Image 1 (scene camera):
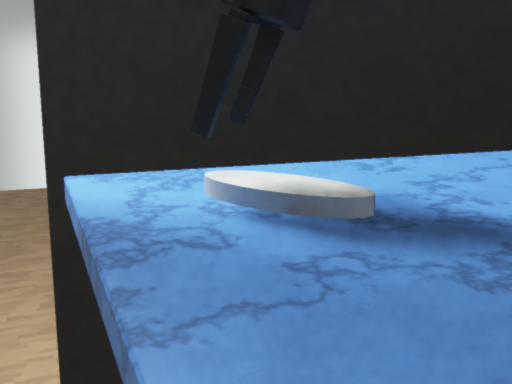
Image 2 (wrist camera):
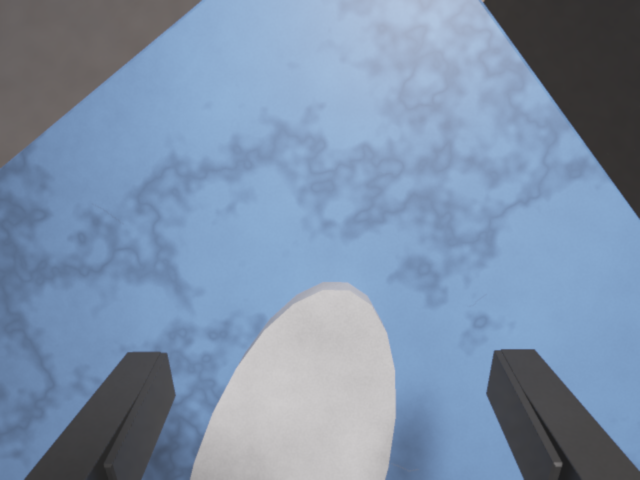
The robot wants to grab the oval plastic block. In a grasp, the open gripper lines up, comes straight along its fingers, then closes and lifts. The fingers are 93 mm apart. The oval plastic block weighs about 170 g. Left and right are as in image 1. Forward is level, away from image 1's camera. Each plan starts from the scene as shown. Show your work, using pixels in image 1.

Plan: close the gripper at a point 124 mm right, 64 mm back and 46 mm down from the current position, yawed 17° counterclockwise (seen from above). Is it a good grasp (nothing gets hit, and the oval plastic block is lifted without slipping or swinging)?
Open fingertips: (349, 179) and (371, 203)
Their height above the table: 17 mm
Way in: clear.
The fingers overlap it by 4 mm from their tips.
They meet a corner or a slope.
That's too steep for friction to hold.
Answer: No.

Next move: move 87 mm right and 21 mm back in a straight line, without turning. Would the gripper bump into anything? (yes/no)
Path of the gripper's tip: (220, 127) to (314, 130)
Height above the table: 63 mm to 63 mm
Nothing is in the way.
Answer: no

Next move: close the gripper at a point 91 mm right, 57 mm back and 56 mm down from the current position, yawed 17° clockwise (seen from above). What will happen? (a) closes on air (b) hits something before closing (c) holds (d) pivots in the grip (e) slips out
Open fingertips: (295, 209) and (342, 189)
Their height above the table: 7 mm
Way in: clear.
The fingers overlap it by 14 mm from their tips.
Width at the pads: 71 mm
Once gripped, the pads press on it about 10° from head-on.
Weight: about 170 g
Center of mass: (283, 191)
The pads can hold that.
Answer: c

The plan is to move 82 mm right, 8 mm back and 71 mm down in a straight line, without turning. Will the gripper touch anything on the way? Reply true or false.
Path of the gripper's tip: (220, 127) to (304, 202)
Height above the table: 63 mm to -8 mm
After 65 mm, a finger hits the oval plastic block at (266, 186).
Answer: true

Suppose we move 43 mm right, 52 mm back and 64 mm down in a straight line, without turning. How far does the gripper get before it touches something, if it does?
Path of the gripper's tip: (220, 127) to (265, 206)
Height above the table: 63 mm to -1 mm
After 64 mm, a finger hits the oval plastic block at (272, 172).
Answer: About 64 mm

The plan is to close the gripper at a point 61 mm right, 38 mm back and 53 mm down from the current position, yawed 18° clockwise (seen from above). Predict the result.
Open fingertips: (256, 199) and (309, 182)
Their height above the table: 11 mm
Way in: clear.
The fingers overlap it by 10 mm from their tips.
Width at the pads: 76 mm
Once gripped, the pads press on it head-on.
Weight: about 170 g
Center of mass: (283, 191)
The pads can hold that.
Answer: It's held firmly, and lifts cleanly.

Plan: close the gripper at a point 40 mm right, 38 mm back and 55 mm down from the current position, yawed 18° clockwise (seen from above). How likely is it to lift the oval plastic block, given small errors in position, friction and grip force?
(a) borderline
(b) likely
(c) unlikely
Open fingertips: (232, 201) and (288, 183)
Their height above the table: 9 mm
Way in: a finger hits the oval plastic block at (301, 175).
Answer: c

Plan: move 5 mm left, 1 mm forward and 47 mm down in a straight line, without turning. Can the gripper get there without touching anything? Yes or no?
Path of the gripper's tip: (220, 127) to (215, 175)
Height above the table: 63 mm to 16 mm
Nothing is in the way.
Answer: Yes
